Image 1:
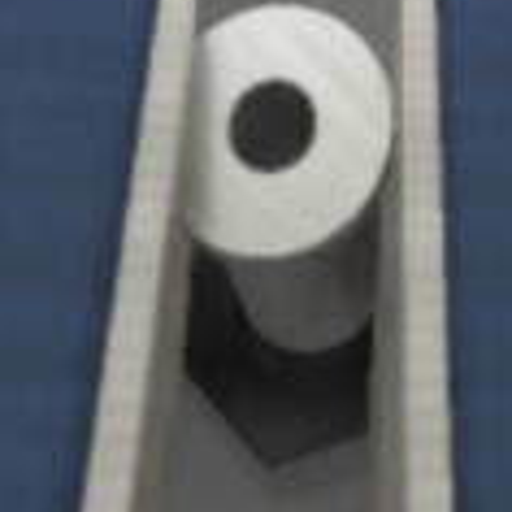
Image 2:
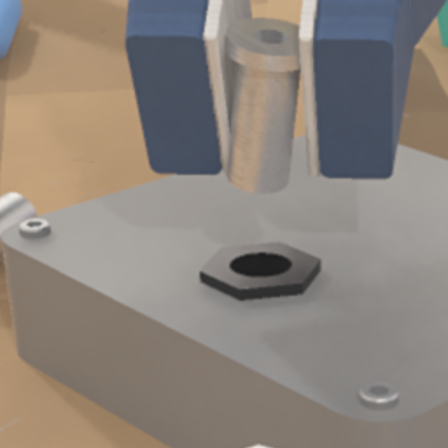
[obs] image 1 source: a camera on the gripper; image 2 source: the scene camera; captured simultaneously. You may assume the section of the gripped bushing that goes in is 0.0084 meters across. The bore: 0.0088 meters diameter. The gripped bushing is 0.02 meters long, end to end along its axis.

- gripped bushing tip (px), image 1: [312, 264]
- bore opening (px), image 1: [307, 298]
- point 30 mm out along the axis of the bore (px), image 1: [321, 190]
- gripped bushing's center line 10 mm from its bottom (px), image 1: [293, 198]
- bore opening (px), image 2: [260, 264]
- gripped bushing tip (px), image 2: [258, 178]
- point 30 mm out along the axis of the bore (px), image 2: [253, 43]
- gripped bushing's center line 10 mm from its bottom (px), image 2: [264, 108]
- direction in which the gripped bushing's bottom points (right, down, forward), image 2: [-0.11, 0.74, 0.66]
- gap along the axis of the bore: 12.3 mm
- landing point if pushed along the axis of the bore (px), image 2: [260, 264]
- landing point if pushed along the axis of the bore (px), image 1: [307, 302]
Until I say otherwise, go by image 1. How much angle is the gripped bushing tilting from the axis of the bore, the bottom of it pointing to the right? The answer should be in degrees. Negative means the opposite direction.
7
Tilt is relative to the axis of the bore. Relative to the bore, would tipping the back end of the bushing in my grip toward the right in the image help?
Yes
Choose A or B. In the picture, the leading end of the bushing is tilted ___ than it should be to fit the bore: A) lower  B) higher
A
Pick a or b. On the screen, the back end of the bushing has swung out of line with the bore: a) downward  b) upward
b
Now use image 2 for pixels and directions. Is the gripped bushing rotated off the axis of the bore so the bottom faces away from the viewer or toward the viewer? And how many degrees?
9 degrees away
